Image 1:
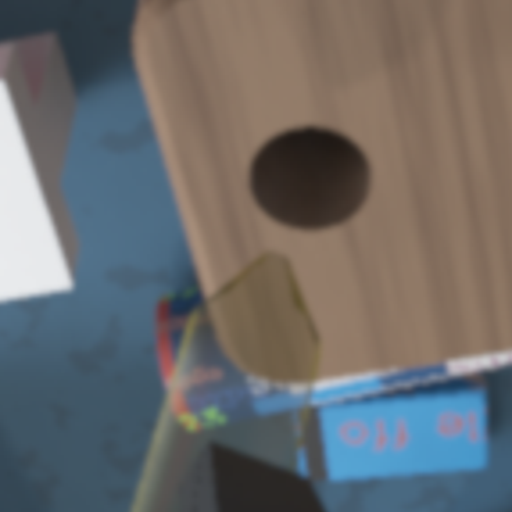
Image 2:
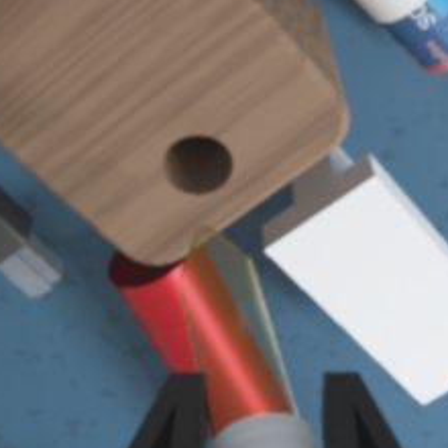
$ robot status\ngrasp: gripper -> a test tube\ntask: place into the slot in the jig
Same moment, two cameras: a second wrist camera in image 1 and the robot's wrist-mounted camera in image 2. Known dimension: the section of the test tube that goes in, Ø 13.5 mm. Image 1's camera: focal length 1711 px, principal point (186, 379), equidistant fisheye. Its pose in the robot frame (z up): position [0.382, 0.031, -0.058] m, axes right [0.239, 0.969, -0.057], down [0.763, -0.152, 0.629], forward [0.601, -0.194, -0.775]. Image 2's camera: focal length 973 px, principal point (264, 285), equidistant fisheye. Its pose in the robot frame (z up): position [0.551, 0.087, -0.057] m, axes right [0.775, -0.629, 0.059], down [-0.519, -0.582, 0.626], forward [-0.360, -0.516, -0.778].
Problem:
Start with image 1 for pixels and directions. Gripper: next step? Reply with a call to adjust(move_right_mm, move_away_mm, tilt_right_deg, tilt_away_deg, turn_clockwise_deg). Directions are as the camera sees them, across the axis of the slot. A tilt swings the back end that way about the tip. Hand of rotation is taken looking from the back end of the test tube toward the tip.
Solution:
adjust(3.8, 0.7, 9, -6, 0)
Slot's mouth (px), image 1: (310, 179)
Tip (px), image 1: (274, 263)
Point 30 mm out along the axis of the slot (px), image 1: (310, 341)
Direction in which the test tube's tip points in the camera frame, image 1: [0.20, -0.69, 0.69]
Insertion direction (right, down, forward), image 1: [0.06, -0.63, 0.78]
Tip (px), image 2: (204, 232)
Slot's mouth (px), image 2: (198, 165)
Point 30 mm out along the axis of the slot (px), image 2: (198, 256)
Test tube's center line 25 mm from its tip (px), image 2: (229, 328)
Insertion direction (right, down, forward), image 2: [-0.06, -0.63, 0.78]
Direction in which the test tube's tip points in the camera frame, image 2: [-0.21, -0.68, 0.70]
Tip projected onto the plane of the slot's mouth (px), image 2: (204, 181)
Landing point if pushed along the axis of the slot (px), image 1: (276, 173)
